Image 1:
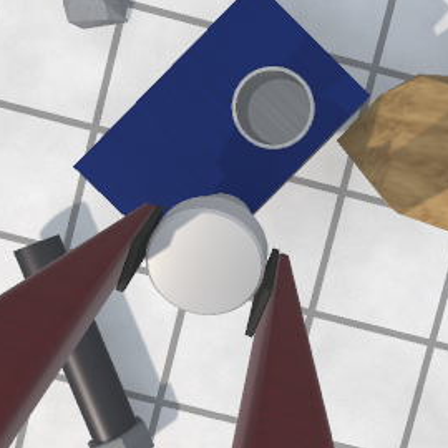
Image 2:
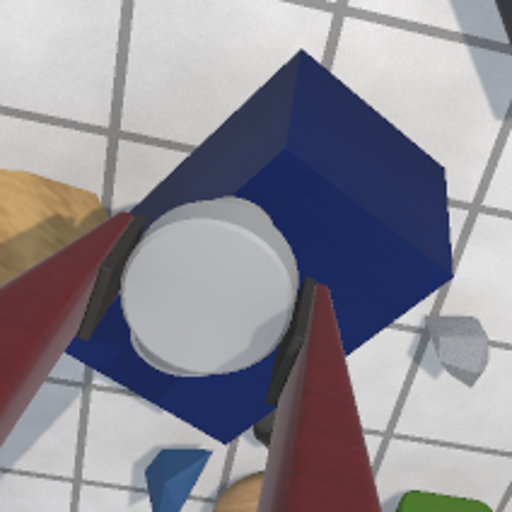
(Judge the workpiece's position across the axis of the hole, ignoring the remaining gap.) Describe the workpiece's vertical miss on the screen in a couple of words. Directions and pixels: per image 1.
Too far down
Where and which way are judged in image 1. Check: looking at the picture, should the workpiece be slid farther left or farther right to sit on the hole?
Farther right
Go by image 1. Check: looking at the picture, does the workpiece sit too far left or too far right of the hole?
Too far left
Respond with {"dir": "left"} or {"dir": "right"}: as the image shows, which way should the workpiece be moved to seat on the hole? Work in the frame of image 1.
{"dir": "right"}
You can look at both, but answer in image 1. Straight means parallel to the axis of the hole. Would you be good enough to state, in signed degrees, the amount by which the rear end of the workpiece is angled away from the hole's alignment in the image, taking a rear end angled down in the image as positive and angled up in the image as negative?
+16.2°
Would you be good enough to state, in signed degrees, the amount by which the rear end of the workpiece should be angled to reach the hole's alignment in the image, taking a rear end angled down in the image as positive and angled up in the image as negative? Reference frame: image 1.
-16.2°
